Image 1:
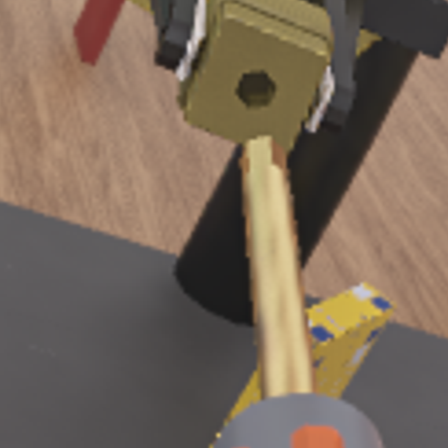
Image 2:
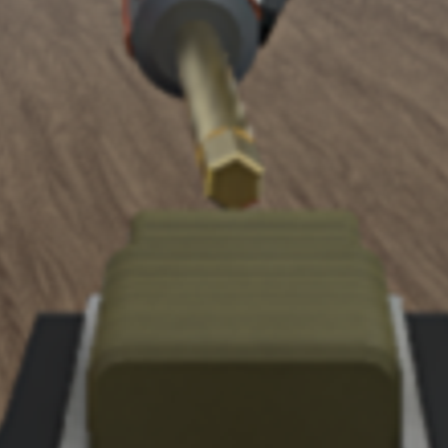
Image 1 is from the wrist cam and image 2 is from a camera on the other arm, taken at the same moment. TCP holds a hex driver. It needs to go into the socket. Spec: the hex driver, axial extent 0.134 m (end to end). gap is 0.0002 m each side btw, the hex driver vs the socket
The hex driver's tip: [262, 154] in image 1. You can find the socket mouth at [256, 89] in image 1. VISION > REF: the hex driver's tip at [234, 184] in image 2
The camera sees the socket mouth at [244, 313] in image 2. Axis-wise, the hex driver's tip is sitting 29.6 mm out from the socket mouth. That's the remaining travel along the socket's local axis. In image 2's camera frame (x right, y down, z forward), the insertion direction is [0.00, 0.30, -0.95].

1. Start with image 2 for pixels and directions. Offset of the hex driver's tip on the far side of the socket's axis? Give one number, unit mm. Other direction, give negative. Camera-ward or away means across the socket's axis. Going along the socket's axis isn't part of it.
+0.8
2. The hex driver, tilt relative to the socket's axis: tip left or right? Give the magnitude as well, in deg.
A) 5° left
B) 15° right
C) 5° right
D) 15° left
C
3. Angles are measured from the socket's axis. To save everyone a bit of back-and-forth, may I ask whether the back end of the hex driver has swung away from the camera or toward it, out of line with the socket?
Away
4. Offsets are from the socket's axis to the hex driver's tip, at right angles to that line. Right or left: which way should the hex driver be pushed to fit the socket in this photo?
It should be pushed to the right.
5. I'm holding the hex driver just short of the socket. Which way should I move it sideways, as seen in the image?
Right.
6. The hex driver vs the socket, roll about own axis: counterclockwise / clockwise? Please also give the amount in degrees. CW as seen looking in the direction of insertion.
counterclockwise, 6°
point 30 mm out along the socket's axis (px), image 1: [258, 148]
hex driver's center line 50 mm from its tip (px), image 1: [283, 339]
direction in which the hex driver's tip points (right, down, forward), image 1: [-0.09, -0.58, 0.81]
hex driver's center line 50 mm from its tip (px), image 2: [205, 74]
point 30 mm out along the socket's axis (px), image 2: [244, 176]
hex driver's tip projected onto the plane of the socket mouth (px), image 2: [232, 321]
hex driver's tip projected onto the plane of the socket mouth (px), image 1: [259, 96]
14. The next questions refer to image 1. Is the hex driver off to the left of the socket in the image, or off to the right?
It's off to the right.
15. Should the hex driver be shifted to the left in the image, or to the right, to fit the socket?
It should be shifted to the left.
